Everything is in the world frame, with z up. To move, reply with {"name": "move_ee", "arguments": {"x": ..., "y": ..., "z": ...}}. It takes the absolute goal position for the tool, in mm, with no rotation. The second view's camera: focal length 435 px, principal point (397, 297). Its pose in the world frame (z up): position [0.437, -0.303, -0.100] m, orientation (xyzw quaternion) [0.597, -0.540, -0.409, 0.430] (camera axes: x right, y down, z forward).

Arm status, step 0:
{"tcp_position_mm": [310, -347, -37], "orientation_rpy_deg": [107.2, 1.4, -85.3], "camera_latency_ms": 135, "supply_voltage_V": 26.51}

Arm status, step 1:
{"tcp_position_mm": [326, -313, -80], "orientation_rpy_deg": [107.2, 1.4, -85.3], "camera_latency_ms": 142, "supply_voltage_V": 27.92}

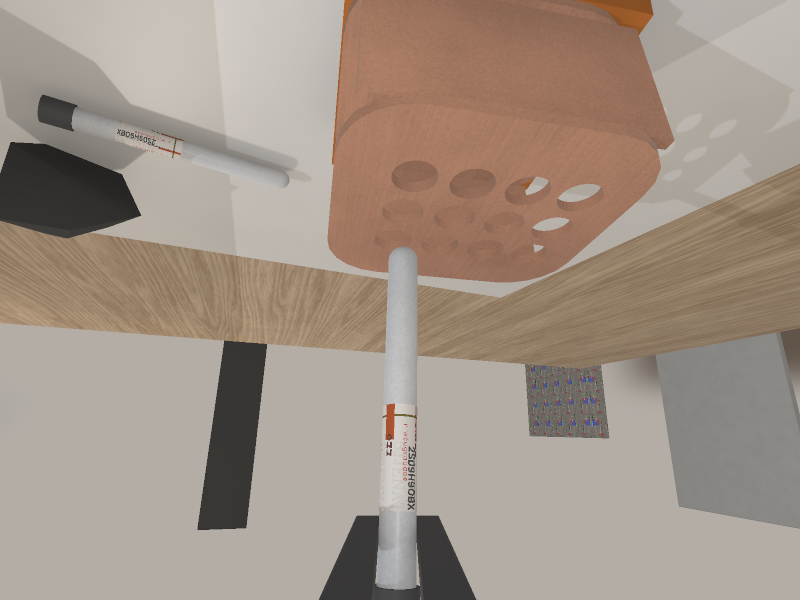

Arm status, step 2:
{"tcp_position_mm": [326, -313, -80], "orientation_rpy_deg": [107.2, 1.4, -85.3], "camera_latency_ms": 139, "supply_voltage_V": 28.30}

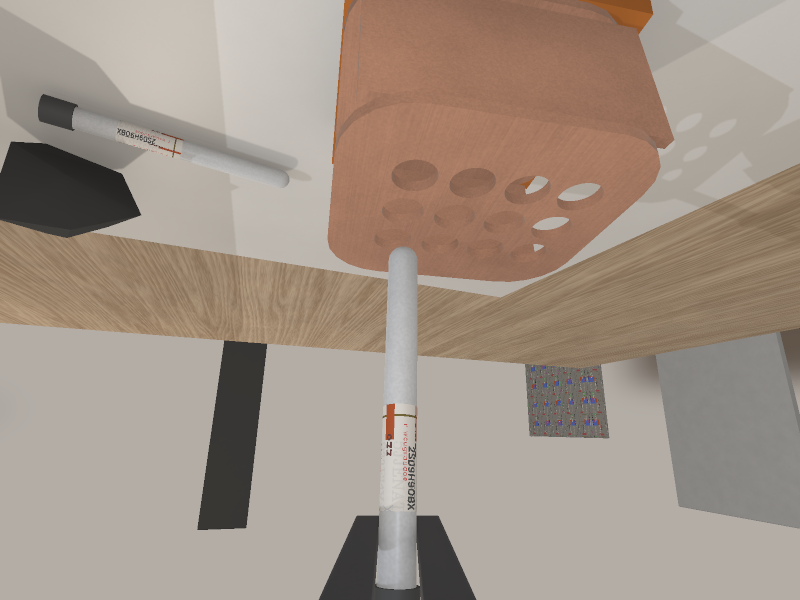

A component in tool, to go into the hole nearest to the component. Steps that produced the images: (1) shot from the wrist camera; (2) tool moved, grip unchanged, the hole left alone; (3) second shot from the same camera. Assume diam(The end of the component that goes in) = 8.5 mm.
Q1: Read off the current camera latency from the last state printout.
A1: 139 ms

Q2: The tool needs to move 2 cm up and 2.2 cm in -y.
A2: {"name": "move_ee", "arguments": {"x": 326, "y": -335, "z": -60}}
